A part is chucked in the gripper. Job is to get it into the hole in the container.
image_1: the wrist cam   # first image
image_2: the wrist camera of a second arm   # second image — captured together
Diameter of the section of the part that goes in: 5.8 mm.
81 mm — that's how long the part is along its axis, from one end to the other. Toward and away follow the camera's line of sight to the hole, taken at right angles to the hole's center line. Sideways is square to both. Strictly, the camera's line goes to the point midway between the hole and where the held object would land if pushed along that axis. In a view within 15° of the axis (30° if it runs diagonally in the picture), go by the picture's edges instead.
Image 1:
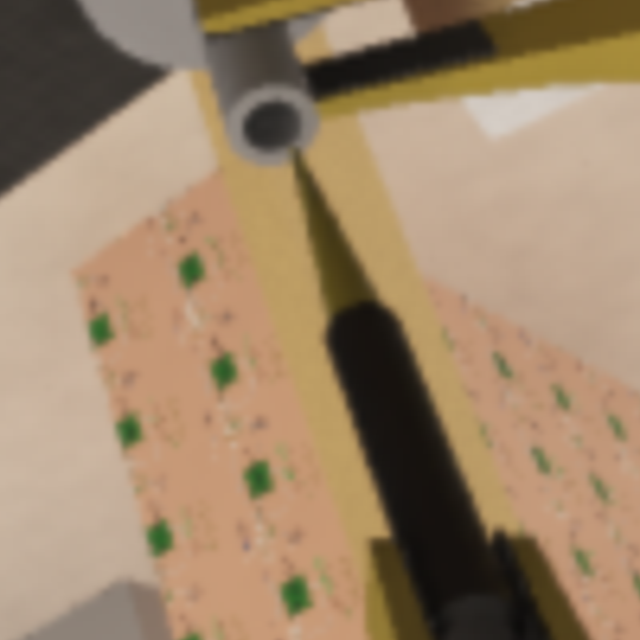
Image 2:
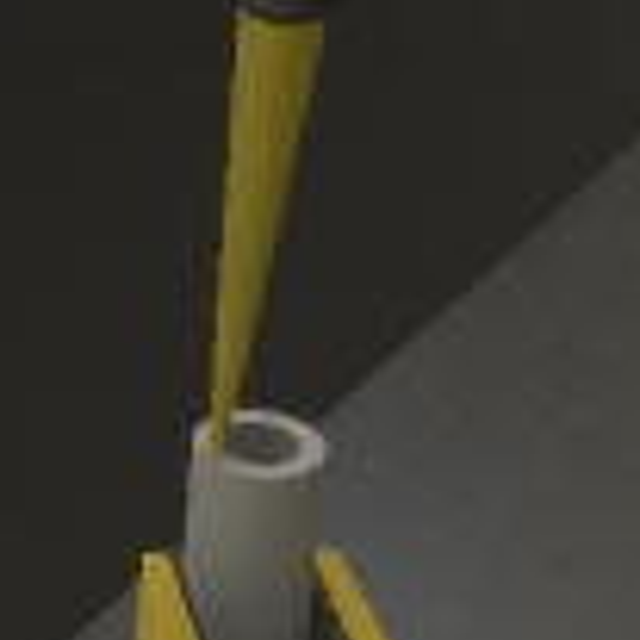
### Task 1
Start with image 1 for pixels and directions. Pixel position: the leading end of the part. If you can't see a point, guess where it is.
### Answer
[294, 151]

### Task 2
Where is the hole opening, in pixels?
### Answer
[272, 126]

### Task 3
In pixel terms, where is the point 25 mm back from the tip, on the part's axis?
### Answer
[339, 270]

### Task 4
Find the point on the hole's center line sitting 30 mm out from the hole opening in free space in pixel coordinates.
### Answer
[323, 286]

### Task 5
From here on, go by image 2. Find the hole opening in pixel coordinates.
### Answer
[258, 443]

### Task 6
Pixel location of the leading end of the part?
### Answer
[216, 454]

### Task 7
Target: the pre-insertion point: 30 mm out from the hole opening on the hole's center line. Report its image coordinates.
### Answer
[288, 79]

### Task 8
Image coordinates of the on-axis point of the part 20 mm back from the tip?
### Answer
[252, 217]

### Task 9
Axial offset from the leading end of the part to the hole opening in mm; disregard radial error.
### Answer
0.2 mm

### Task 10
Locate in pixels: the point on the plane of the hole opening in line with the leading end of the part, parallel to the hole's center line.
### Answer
[216, 456]

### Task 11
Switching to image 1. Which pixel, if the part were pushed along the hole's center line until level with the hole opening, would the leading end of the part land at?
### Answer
[294, 150]

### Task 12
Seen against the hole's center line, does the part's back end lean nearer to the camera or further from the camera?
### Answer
Nearer

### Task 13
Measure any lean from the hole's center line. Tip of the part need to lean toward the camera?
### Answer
Yes

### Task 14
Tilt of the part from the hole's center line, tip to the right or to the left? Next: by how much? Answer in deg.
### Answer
1° left

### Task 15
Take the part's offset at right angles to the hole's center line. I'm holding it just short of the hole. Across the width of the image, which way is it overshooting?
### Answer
To the right.

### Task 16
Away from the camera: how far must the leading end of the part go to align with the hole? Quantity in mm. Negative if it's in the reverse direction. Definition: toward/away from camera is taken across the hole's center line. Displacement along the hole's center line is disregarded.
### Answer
-3.7

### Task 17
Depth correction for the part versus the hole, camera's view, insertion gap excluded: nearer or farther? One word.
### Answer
nearer

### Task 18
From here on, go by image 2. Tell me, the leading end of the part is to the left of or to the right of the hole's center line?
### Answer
Left

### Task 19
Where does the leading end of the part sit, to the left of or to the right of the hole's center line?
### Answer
Left

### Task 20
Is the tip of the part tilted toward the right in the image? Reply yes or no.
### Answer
no

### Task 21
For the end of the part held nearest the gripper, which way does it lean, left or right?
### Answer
right

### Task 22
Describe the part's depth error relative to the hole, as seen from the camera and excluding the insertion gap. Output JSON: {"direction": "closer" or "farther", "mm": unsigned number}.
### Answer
{"direction": "closer", "mm": 2.5}

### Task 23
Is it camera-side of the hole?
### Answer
Yes.
